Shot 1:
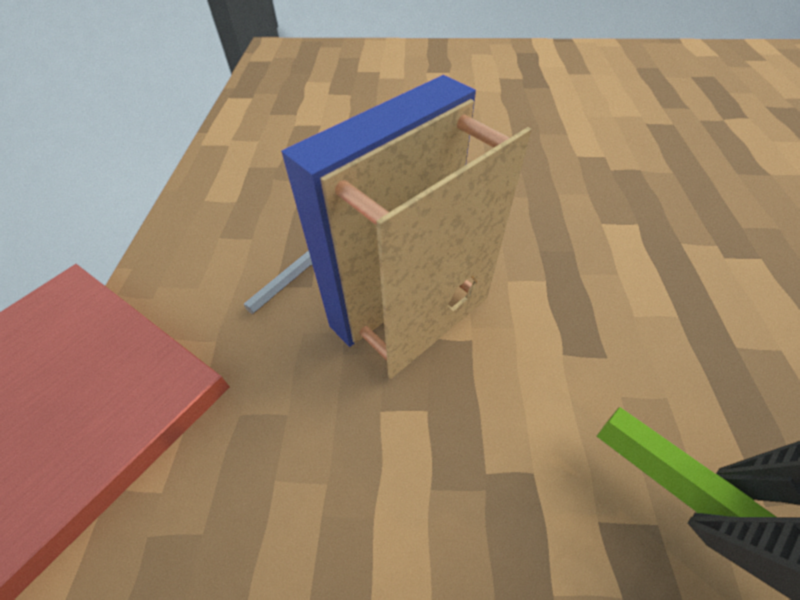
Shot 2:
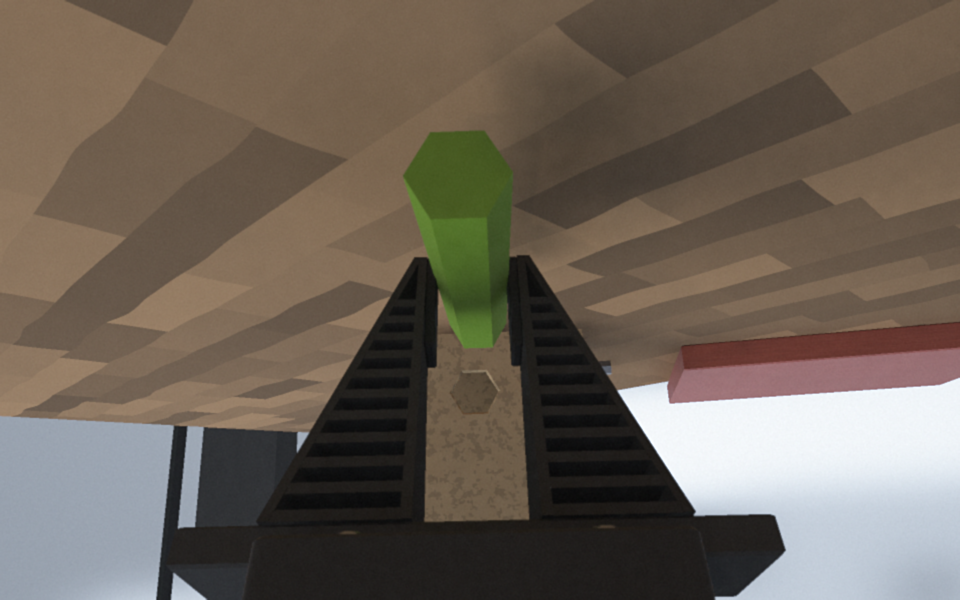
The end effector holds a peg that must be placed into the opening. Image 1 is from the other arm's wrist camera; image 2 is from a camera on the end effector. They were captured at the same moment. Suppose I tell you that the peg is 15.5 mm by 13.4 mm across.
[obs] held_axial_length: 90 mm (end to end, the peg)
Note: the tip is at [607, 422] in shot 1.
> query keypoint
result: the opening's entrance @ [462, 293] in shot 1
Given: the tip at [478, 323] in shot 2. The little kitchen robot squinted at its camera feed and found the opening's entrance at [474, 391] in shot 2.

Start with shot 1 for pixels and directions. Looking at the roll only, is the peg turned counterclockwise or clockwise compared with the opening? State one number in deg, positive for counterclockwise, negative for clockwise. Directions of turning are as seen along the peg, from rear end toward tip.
-1
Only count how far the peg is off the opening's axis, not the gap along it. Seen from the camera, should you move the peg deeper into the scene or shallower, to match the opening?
Shallower
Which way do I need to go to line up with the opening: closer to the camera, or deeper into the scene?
Closer to the camera.
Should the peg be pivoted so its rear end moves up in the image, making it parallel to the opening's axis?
no
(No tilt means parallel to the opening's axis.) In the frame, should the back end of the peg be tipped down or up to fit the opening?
down
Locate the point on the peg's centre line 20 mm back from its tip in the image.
[662, 462]
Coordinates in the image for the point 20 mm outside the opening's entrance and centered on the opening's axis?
[499, 322]
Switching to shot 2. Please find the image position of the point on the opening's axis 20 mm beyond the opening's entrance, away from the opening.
[474, 382]
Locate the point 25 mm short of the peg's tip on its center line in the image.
[474, 299]
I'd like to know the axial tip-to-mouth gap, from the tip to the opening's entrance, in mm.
72.5
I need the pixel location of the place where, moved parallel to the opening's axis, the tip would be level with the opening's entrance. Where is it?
[477, 375]
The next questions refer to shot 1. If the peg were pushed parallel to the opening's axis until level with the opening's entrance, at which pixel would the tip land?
[459, 304]
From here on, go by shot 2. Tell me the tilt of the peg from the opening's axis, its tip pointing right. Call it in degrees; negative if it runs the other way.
+2
